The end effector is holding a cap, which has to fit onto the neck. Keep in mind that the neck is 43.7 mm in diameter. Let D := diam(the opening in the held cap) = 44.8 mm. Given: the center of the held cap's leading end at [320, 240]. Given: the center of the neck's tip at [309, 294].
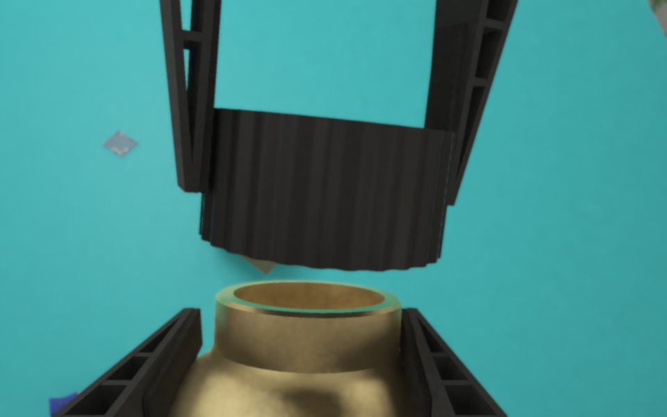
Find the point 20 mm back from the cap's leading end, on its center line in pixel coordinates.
[330, 144]

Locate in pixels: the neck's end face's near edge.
[308, 312]

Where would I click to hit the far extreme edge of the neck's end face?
[310, 280]

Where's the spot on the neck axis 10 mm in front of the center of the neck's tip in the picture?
[311, 252]

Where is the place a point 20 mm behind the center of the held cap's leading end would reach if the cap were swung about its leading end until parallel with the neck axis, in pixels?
[325, 144]

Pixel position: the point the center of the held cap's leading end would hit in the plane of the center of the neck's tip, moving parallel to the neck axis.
[317, 307]

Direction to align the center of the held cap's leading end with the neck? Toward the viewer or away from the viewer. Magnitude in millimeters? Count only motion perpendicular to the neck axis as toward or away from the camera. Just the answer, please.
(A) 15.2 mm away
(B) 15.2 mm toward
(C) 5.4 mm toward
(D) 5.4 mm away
A

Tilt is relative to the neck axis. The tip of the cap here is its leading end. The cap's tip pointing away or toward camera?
away

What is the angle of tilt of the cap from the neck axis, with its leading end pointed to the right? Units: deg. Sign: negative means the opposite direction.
-3
